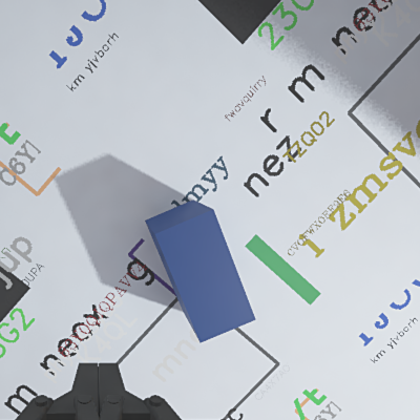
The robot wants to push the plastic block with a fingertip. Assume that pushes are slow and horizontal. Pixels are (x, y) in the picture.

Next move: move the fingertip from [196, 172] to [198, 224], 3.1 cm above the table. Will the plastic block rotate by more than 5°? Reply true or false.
false
